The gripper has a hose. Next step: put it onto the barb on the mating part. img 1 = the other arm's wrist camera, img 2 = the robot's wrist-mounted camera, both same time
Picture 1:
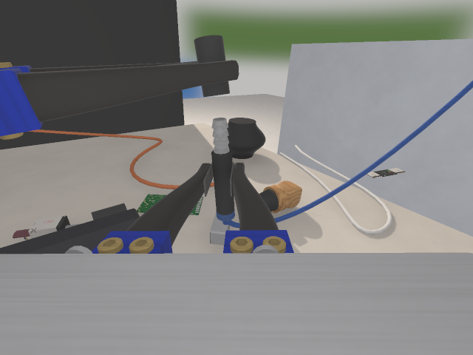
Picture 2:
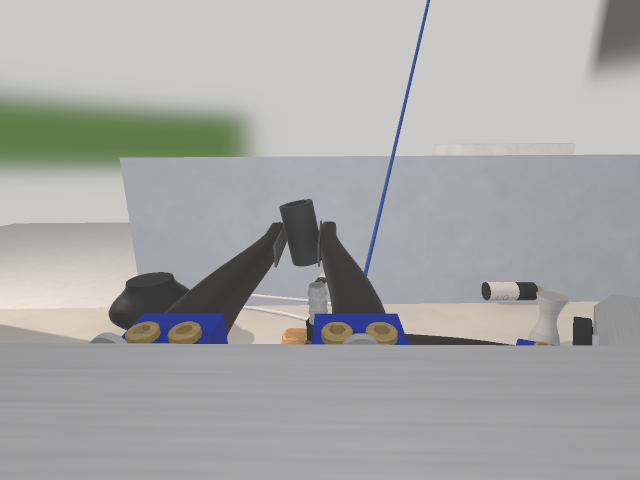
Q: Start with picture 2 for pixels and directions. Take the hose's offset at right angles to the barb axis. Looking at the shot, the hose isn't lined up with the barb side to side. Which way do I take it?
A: Right
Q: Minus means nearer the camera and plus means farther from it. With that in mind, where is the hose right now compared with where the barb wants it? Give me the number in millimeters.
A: +1.4 mm
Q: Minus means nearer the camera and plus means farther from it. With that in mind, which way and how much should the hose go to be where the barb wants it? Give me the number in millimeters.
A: -1.4 mm
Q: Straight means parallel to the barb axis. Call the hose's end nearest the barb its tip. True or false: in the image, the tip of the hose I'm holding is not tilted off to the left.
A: True
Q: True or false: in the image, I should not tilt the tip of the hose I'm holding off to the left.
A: False
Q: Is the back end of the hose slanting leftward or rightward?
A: It slants leftward.
